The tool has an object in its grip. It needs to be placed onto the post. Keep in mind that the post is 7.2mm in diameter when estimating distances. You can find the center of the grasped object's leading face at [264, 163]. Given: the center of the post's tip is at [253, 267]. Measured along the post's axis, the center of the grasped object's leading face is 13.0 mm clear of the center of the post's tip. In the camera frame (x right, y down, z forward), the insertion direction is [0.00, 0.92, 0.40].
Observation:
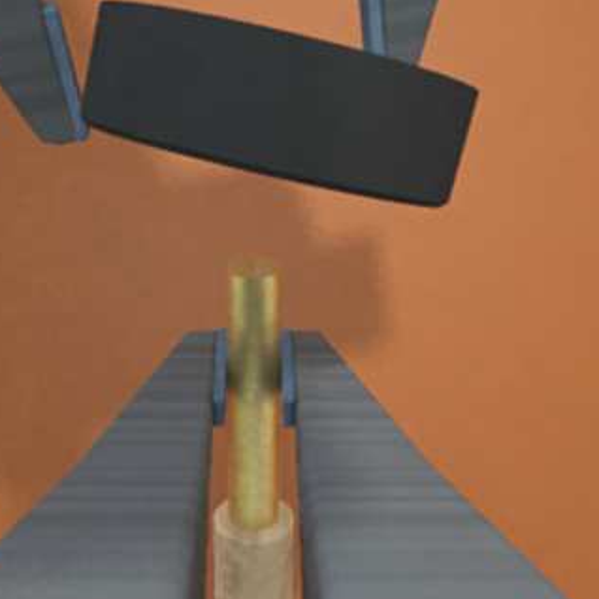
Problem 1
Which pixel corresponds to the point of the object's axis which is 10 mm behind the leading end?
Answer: [283, 80]
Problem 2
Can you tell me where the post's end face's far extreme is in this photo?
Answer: [253, 257]
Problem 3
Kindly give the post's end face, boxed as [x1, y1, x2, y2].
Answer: [225, 257, 282, 278]
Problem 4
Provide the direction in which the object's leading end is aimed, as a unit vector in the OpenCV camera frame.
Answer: [-0.22, 0.95, 0.20]
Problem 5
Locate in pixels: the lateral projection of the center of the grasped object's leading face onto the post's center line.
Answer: [253, 165]
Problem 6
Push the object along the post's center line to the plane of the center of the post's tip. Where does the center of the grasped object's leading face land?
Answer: [263, 264]
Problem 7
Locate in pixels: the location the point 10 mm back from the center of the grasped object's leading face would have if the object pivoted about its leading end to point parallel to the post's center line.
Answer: [264, 79]
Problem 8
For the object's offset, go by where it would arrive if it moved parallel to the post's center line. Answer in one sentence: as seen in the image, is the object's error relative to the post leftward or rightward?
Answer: Its error is rightward.
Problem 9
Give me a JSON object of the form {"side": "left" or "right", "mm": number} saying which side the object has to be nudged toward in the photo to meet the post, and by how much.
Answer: {"side": "left", "mm": 1.3}
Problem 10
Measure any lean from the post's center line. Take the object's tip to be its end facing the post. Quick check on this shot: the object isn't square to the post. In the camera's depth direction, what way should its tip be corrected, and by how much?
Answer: Away from the camera, 11.8°
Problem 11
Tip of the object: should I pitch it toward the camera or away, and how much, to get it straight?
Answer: Away, 11.8°
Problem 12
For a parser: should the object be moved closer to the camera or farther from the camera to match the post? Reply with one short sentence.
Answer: It should be moved closer to the camera.
